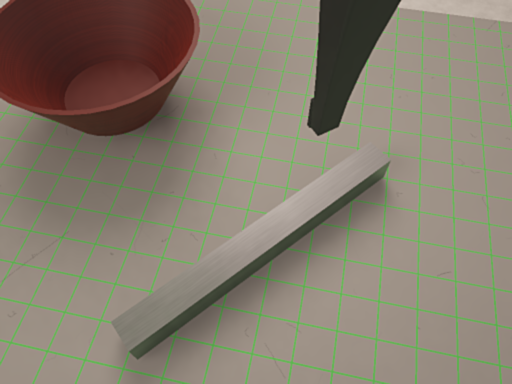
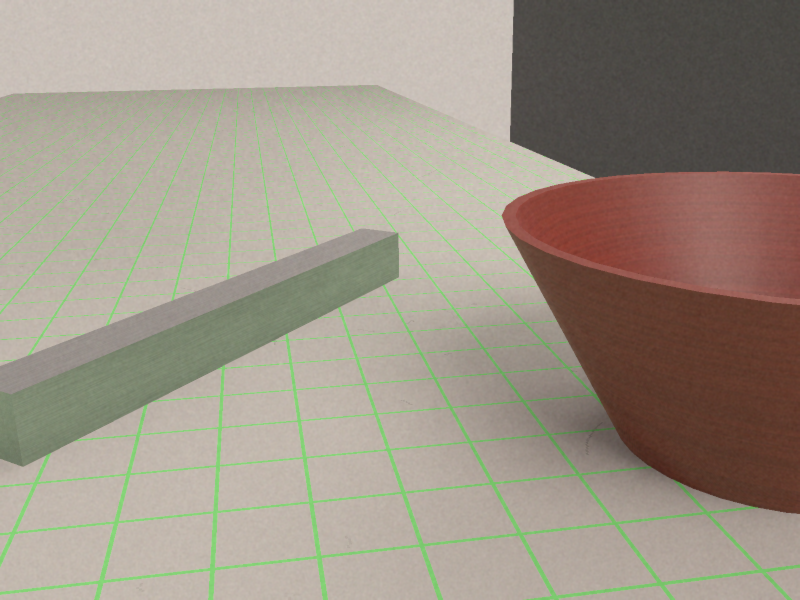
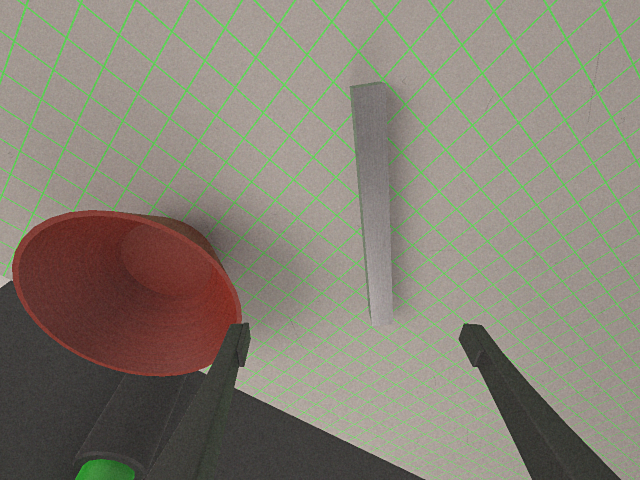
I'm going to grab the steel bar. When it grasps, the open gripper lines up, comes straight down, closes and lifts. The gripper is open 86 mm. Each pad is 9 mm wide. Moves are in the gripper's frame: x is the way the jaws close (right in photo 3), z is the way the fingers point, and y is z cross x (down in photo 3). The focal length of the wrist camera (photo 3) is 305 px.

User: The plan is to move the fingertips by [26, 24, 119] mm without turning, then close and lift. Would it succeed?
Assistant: Yes
